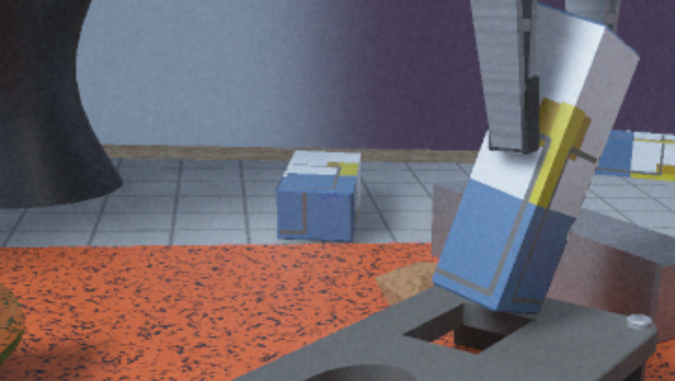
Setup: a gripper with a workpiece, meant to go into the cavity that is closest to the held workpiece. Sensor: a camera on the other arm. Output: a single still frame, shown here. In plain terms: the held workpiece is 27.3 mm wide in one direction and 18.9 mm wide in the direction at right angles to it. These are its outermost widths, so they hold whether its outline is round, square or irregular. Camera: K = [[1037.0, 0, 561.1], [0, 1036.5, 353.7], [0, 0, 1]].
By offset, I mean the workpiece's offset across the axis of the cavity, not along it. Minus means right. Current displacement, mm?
-4 mm

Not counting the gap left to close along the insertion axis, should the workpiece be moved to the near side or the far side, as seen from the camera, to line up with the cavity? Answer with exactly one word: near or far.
near

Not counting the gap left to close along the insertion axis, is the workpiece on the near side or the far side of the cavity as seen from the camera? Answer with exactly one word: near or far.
far

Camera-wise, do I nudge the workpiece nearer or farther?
nearer

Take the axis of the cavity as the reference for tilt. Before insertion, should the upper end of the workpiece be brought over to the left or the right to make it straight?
left

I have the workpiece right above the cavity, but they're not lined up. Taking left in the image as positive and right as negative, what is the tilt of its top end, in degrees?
-18°

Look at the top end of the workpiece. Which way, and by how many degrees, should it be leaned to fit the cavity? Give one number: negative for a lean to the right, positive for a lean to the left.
+18°

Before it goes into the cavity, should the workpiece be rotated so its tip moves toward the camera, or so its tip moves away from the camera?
It should be rotated so its tip moves away from the camera.

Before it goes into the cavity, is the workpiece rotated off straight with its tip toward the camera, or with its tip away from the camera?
It's rotated with its tip toward the camera.

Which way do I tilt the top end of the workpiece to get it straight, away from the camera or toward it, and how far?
Toward the camera, 11 degrees
